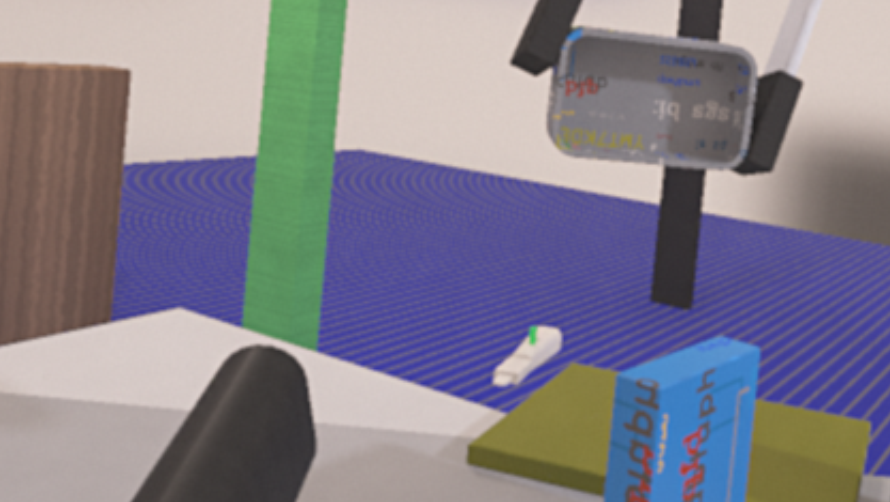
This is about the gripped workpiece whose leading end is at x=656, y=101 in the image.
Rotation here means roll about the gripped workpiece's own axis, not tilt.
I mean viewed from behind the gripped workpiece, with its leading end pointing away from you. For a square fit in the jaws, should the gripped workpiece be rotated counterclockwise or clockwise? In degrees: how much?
Counterclockwise, 20°
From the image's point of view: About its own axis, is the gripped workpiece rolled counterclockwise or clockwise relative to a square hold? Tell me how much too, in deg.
Counterclockwise, 20°
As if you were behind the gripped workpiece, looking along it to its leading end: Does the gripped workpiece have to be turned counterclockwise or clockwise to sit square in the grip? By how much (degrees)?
Counterclockwise, 20°
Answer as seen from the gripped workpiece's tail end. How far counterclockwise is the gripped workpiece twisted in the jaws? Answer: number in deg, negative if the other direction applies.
-20
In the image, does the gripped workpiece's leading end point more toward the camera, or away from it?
Toward
